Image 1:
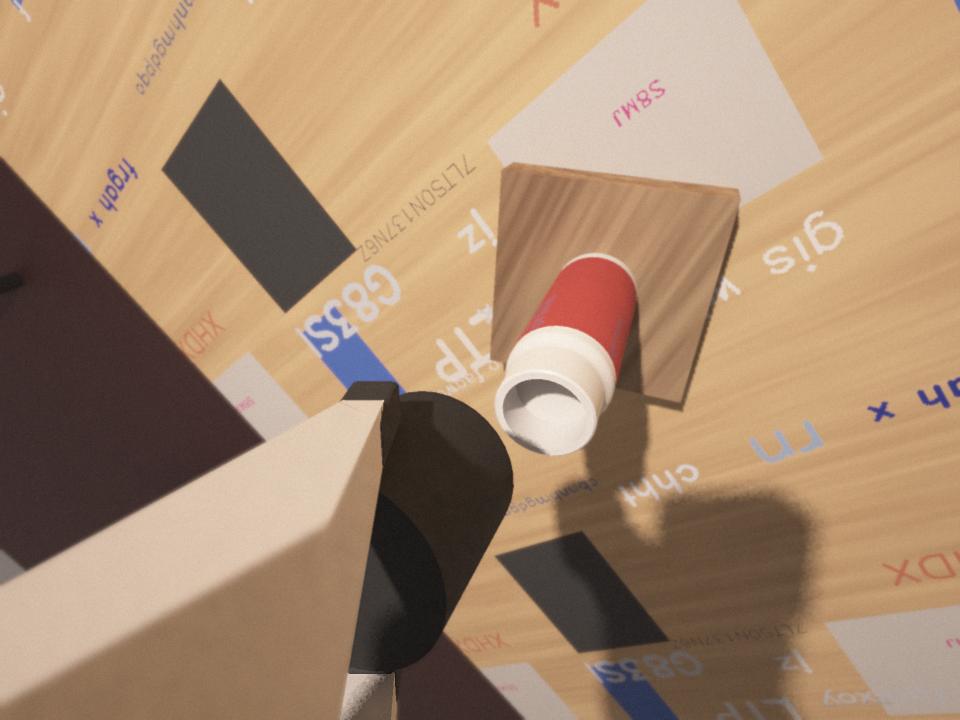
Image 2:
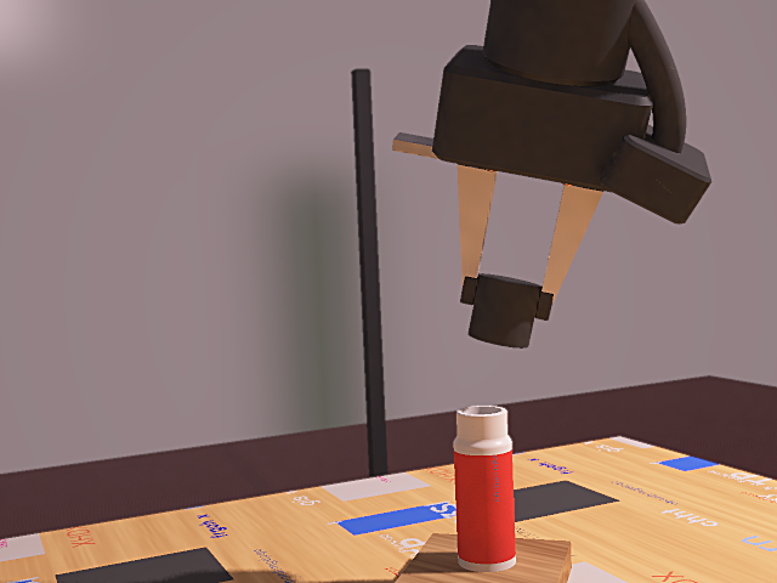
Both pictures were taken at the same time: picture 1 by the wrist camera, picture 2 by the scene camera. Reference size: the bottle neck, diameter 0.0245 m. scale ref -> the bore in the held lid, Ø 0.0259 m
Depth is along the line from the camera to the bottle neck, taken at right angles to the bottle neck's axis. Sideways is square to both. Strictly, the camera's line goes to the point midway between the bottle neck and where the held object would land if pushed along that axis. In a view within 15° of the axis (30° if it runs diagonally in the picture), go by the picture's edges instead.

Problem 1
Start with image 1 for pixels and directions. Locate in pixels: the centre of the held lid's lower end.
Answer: (434, 469)

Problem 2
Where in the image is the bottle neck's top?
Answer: (543, 415)

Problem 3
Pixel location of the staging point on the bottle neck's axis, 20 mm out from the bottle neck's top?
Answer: (519, 471)

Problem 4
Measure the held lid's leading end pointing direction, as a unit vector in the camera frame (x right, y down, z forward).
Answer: [0.33, -0.27, 0.90]

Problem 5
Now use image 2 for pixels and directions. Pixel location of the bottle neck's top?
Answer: (481, 410)

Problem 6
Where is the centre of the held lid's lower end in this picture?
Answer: (497, 340)

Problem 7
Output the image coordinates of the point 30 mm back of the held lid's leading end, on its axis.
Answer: (510, 281)

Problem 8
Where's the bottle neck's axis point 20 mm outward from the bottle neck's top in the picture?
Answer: (479, 369)

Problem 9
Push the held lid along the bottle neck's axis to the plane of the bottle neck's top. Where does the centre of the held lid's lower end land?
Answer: (500, 405)

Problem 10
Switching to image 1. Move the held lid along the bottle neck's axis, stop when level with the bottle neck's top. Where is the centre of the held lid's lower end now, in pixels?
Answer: (490, 378)

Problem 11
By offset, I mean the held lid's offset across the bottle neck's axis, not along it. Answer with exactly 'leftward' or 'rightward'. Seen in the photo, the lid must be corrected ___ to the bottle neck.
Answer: rightward

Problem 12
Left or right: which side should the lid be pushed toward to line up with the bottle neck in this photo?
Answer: right

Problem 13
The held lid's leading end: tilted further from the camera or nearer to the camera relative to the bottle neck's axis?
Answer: further

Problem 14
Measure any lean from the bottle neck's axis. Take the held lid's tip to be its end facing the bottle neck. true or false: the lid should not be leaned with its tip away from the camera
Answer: true

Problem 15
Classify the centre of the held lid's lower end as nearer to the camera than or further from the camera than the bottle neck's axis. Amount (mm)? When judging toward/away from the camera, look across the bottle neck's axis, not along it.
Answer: nearer, 2.5 mm

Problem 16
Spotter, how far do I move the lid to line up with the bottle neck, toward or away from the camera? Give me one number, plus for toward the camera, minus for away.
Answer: -2.5 mm
